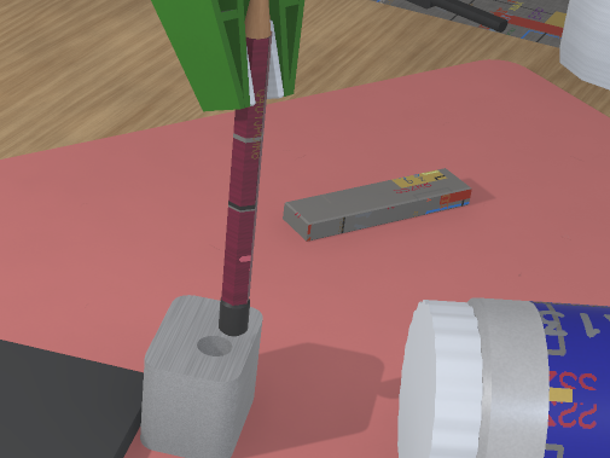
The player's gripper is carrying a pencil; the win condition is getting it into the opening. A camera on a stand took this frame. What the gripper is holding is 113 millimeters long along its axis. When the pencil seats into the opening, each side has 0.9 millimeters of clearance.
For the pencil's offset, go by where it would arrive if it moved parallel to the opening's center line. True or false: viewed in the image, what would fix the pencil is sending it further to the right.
False
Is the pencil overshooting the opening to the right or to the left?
right
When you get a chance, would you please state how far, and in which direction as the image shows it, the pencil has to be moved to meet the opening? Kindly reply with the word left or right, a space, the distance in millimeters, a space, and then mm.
left 5 mm
